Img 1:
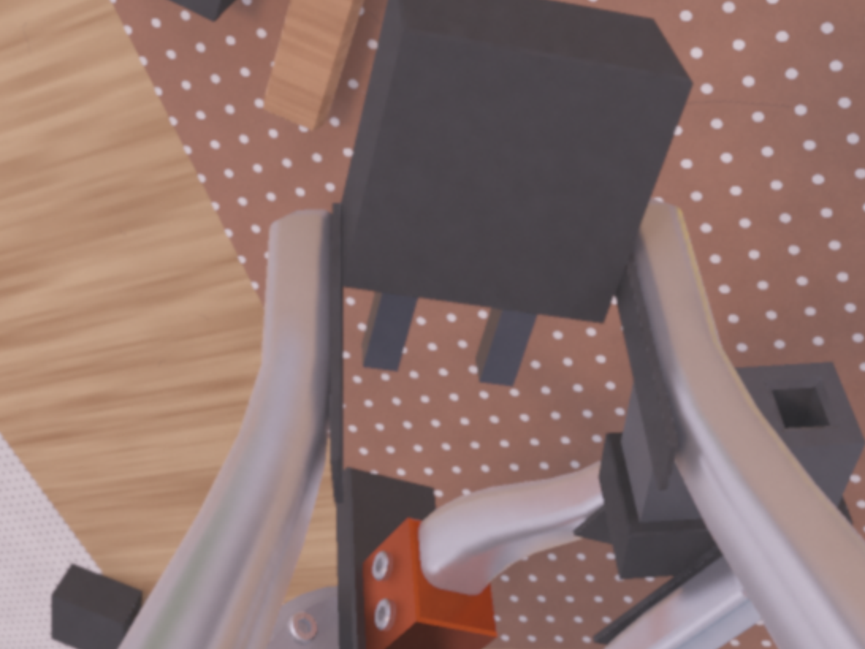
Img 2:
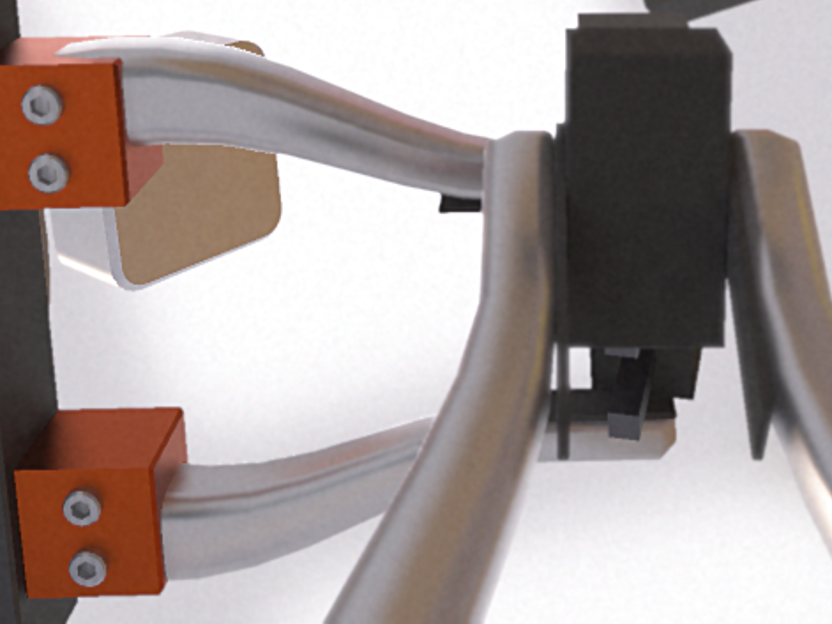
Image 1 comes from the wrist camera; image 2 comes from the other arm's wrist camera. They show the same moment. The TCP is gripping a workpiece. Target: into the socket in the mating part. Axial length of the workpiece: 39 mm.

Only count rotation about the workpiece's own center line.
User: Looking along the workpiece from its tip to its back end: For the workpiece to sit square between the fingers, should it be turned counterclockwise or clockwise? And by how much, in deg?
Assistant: Counterclockwise, 2°

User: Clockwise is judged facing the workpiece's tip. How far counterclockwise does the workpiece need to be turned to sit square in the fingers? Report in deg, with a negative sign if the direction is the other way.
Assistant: 2

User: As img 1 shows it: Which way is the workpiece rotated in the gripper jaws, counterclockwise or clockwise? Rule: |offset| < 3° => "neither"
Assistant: neither

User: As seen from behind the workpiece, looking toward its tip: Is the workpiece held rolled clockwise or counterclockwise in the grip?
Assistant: Counterclockwise
